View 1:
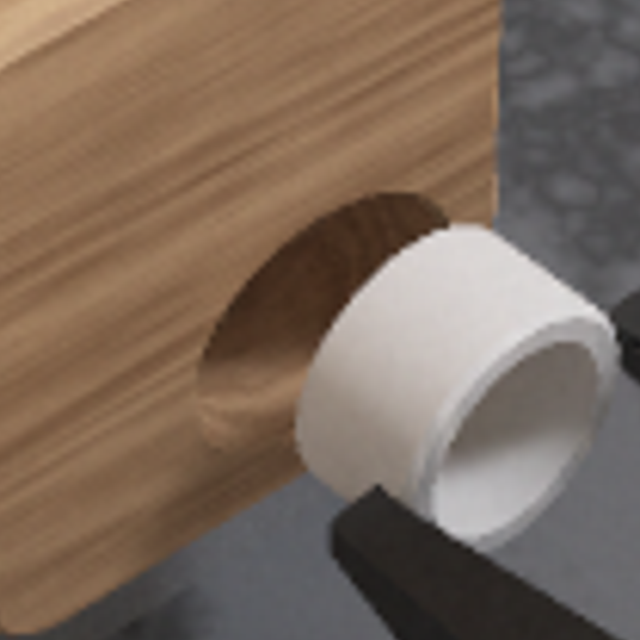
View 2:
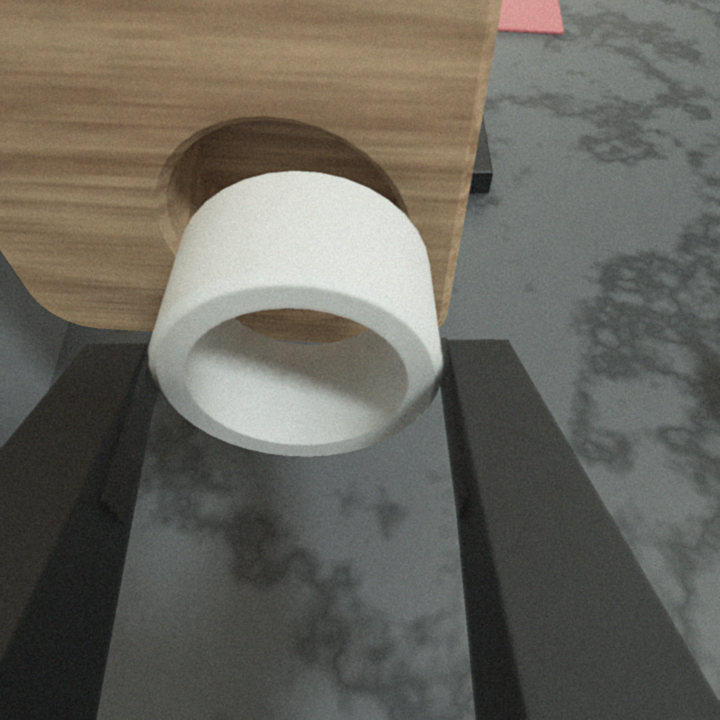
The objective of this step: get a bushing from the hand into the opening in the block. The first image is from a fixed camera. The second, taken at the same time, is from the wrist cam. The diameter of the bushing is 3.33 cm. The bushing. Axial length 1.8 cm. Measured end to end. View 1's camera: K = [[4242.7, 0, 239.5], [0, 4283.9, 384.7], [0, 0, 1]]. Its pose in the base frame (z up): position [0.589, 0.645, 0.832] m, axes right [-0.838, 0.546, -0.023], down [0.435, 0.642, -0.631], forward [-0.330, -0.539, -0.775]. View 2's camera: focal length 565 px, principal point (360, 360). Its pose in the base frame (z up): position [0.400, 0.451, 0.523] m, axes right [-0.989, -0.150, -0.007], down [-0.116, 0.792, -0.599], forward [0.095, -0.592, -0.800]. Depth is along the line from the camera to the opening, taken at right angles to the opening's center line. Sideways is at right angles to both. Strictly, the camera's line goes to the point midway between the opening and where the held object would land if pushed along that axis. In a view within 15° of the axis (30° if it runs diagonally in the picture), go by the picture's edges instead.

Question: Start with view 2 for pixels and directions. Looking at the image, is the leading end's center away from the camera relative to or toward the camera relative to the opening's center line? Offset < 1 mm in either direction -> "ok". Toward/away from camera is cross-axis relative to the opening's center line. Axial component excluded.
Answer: toward
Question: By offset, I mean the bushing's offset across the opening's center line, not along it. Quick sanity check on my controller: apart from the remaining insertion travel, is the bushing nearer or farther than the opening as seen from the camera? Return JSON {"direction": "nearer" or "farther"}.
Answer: {"direction": "nearer"}
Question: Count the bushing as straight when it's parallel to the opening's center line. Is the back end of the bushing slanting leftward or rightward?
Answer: It slants rightward.
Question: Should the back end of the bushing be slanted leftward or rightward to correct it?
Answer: It should be slanted leftward.
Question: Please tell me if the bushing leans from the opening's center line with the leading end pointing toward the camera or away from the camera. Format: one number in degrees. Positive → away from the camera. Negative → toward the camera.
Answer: 5
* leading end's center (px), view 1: (405, 355)
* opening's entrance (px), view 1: (324, 325)
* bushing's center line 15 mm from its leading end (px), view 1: (500, 428)
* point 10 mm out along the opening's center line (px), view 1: (379, 380)
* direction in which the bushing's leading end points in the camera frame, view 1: [-0.67, -0.53, 0.52]
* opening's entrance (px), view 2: (284, 236)
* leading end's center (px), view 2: (305, 282)
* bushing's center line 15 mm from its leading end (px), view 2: (299, 369)
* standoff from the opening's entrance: 9.0 mm
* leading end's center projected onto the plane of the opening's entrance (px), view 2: (314, 237)
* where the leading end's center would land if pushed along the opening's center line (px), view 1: (356, 305)
